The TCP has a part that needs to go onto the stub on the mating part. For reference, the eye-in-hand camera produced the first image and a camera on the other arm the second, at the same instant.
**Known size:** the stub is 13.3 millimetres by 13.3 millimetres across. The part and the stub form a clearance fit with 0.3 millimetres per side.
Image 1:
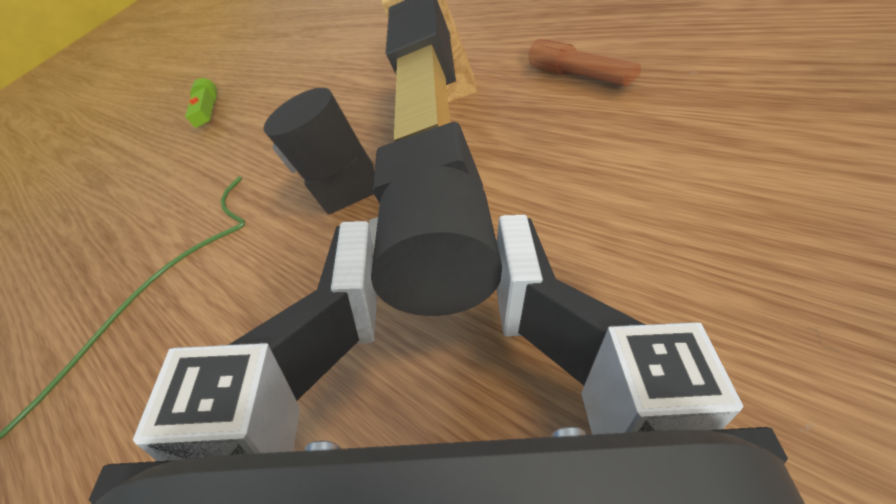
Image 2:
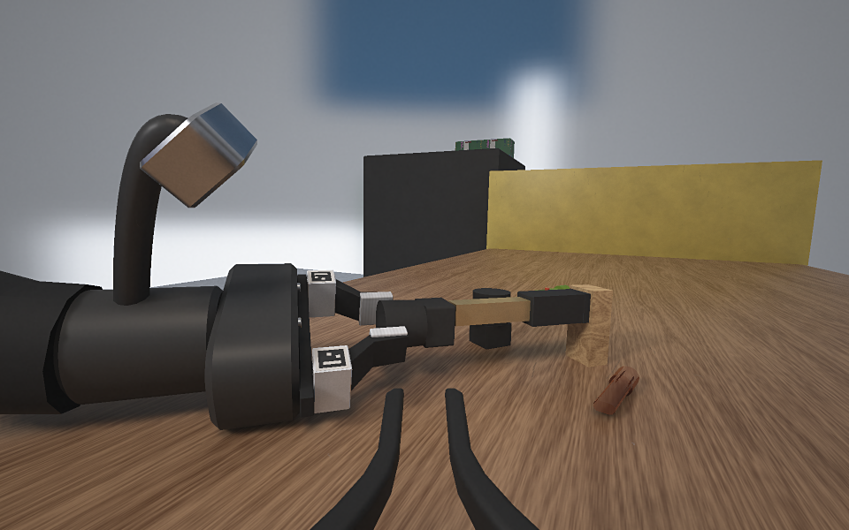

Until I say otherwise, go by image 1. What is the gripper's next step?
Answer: Shift the part 2 mm left and 4 mm to the near side. Then guide it straight on.

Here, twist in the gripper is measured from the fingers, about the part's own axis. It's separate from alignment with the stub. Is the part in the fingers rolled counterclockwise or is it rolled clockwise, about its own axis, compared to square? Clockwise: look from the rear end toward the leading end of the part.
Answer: Counterclockwise
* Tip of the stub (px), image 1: [424, 150]
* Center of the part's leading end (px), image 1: [431, 168]
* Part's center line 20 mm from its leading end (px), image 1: [433, 214]
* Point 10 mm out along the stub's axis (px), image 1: [425, 171]
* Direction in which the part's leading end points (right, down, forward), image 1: [-0.05, -0.72, 0.69]
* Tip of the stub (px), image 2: [451, 313]
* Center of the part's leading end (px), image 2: [447, 320]
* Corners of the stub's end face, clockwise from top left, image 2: [448, 300], [456, 304], [455, 326], [447, 320]
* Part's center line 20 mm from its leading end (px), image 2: [416, 322]
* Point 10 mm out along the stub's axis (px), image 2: [436, 313]
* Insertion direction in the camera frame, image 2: [0.95, -0.02, 0.31]
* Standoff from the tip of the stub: 3 mm
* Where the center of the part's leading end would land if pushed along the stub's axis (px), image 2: [451, 320]
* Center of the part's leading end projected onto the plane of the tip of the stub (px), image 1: [431, 162]
